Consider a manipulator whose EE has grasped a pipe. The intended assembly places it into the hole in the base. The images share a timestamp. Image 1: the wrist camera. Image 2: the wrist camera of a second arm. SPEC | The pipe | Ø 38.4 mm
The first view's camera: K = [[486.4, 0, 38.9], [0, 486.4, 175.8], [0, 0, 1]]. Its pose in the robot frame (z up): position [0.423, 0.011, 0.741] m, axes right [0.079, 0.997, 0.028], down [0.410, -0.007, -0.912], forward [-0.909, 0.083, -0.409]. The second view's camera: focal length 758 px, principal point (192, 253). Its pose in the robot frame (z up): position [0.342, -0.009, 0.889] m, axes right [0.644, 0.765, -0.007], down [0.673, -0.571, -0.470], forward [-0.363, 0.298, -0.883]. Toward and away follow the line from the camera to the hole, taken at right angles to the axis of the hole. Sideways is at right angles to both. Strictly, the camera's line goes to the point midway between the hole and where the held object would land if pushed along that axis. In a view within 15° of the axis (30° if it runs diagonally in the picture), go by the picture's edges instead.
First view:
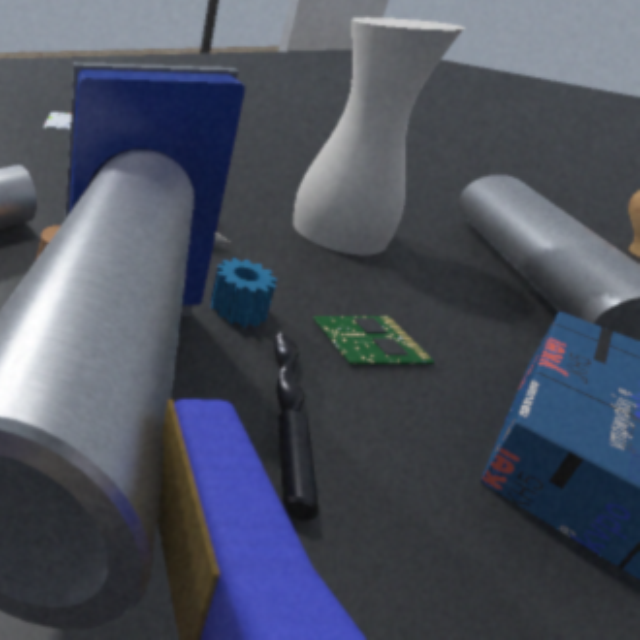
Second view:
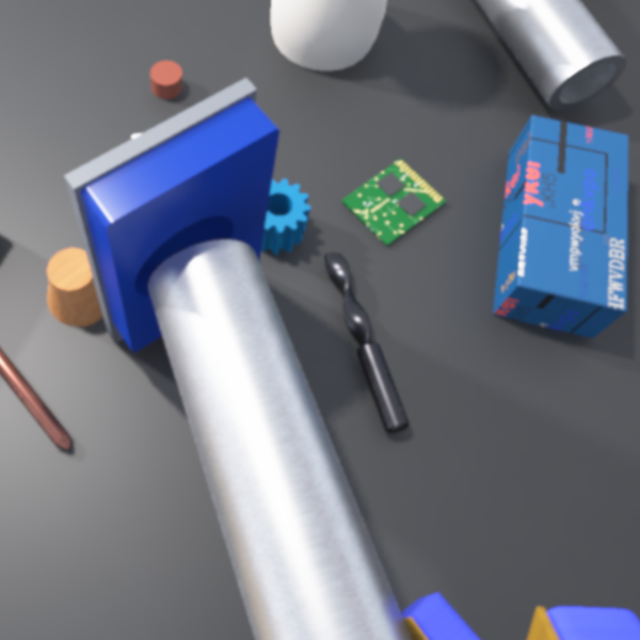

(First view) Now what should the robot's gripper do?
Tilt the pipe's tail end 14° right and 12° farther from the camera, pivoting on its leading end. Shift the pipe 2.0 mm left and 4.0 mm farther from the camera. Then slide it straight in.
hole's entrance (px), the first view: (136, 195)
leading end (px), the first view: (142, 196)
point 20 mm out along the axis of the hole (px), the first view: (144, 218)
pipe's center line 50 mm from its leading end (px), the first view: (120, 253)
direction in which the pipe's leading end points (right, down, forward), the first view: [0.32, -0.30, 0.90]
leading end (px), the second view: (202, 274)
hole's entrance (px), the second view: (185, 257)
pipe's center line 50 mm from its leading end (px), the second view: (250, 407)
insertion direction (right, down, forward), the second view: [-0.56, -0.73, 0.39]
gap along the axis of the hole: 10.7 mm
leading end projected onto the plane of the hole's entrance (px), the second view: (185, 251)
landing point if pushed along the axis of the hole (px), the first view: (138, 185)
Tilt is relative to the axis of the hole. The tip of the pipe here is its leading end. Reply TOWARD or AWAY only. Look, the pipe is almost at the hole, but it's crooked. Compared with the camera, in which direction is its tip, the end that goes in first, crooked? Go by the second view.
AWAY
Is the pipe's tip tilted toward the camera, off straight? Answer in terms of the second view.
No.
